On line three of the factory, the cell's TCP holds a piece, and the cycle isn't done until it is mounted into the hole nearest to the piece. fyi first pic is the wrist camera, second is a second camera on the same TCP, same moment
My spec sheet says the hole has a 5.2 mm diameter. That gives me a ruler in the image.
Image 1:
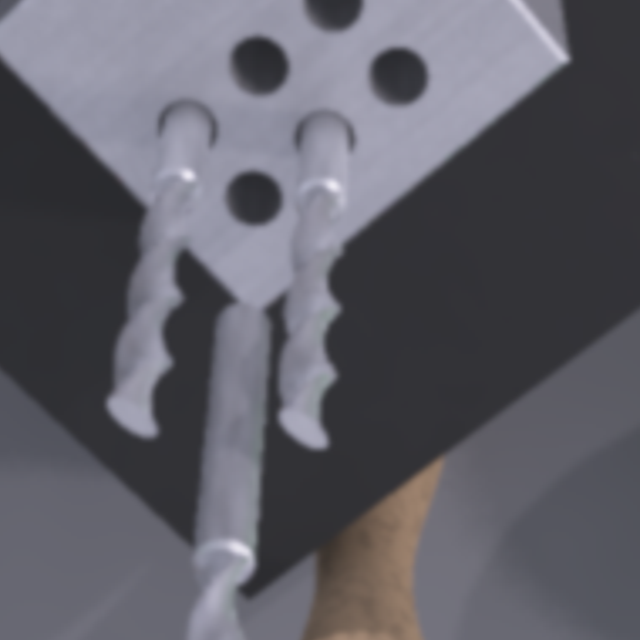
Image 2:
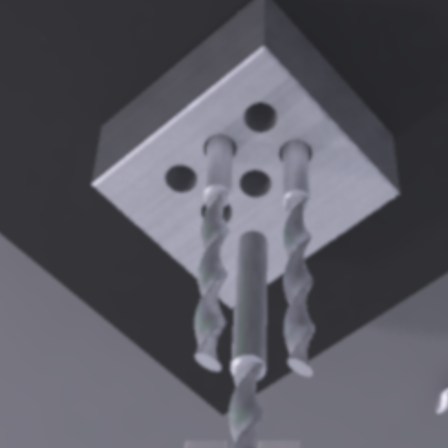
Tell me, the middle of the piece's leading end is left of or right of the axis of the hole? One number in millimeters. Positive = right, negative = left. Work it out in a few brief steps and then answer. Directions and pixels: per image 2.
Leading end at [252, 242], hole at [260, 117]
Gap along the axis ≈ 28.7 mm
Pushed straight in, it lands at [255, 131]
Its miss has a component of 5.2 px left
Scale that way ≈ 6.56 px/mm
Offset = 5.2 / 6.56 = 0.8 mm
Answer: -0.8
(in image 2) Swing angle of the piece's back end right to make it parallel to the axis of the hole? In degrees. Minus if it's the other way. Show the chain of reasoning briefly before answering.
Leading end at [252, 242]
30 mm back along its center line: [248, 370]
If it were straight, that would be at [250, 389]
The difference has a component of 1.8 px left
At about 8.36 px/mm, that's 1.8 / 8.36 = 0.2 mm
Its back end leans asin(0.2 / 30) = 0° that way
Answer: 0
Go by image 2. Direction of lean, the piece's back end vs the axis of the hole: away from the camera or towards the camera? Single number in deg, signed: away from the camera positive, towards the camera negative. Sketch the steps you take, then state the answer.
If it were straight, the piece would be seen about 36° from end-on
It's seen about 30° from end-on
Its back end leans 36 - 30 = 6° towards the camera, so its leading end points away from the camera
Answer: -6
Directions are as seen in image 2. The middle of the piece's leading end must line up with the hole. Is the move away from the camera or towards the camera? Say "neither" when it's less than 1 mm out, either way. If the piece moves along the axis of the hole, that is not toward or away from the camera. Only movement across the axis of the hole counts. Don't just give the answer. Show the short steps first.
Image 2: leading end at [252, 242], hole at [260, 117]
Image 1: leading end at [243, 323], hole at [254, 198]
Let g be the gap along the axis, d the offset away from image 2's camera, and s the offset to the right in image 2
s ≈ -0.8 mm
In image 2 it looks 16.6 mm out along the axis: 0.5 g + 0.86 d = 16.6
In image 1 it looks 9.3 mm out along the axis: 0.41 g - 0.91 d + 0.13 s = 9.3
Solving: g = 28.7 mm, d = 2.6 mm
Answer: Towards
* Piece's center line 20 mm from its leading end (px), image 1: [230, 478]
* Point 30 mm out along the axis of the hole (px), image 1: [233, 360]
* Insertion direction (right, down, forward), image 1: [0.00, -0.63, 0.78]
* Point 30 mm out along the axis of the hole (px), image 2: [258, 233]
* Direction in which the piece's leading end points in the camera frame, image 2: [0.00, -0.65, 0.76]
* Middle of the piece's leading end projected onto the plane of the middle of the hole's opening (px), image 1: [262, 171]
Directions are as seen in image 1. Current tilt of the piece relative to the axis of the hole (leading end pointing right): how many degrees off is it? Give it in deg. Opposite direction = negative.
-1
